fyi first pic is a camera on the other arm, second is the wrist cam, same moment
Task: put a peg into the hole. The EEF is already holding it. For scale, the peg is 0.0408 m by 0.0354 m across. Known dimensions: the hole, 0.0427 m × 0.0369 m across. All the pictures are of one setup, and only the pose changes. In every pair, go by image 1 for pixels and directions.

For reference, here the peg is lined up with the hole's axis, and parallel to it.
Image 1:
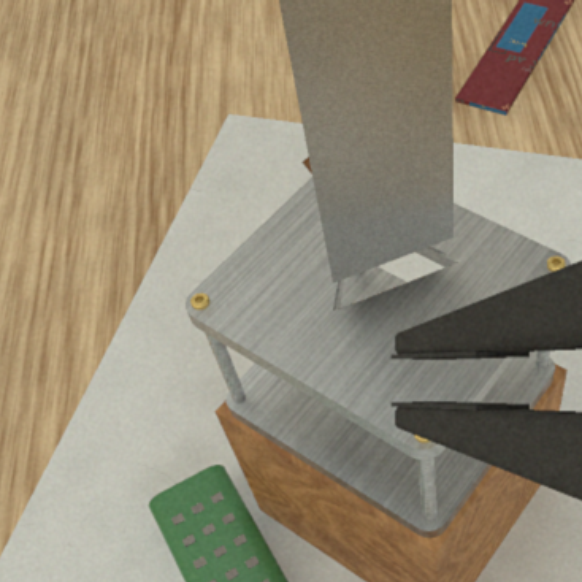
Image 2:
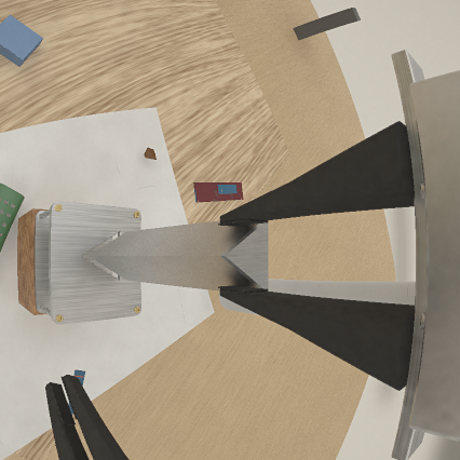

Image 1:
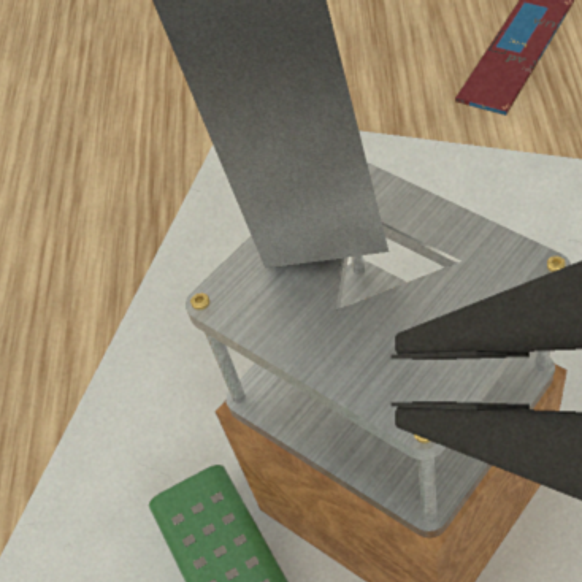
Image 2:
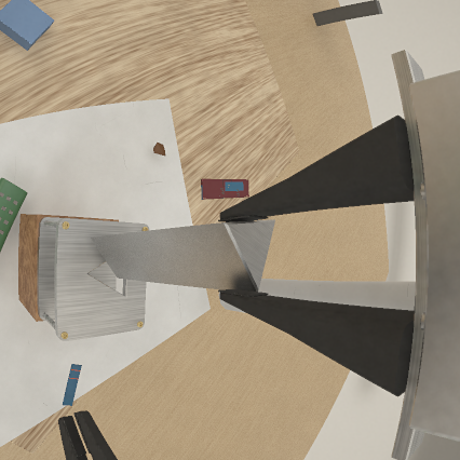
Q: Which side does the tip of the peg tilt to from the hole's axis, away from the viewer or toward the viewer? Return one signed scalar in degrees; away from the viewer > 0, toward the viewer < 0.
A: -4.0
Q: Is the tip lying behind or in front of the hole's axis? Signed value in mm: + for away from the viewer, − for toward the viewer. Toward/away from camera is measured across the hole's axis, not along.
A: 11.4
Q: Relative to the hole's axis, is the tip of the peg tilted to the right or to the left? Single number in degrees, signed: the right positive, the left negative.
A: 5.7
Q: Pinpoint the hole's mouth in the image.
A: (381, 258)
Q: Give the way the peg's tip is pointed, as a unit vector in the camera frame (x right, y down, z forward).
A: [0.15, 0.58, 0.80]

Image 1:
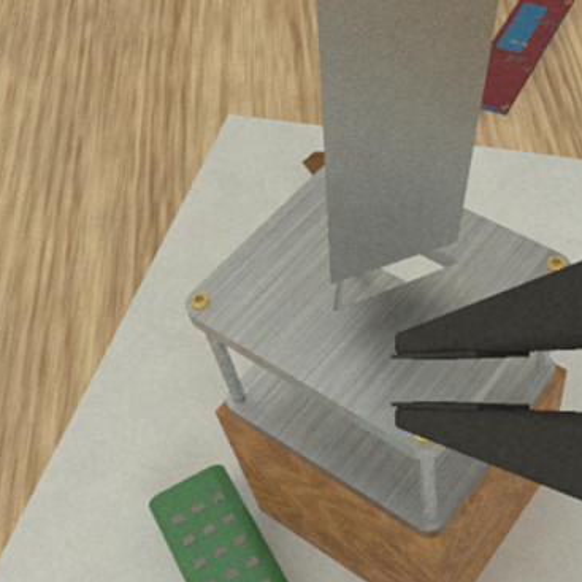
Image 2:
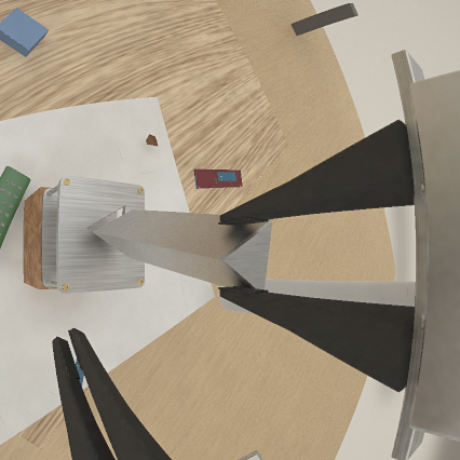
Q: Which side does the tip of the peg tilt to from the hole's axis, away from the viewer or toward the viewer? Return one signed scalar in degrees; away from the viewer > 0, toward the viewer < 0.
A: 6.5
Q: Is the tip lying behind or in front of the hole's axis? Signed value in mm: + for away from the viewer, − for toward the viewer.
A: -7.6
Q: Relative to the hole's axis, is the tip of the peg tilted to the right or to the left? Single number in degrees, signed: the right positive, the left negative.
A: -5.2
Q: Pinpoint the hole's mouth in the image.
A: (381, 258)
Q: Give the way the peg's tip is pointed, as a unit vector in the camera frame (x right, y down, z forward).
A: [-0.06, 0.45, 0.89]
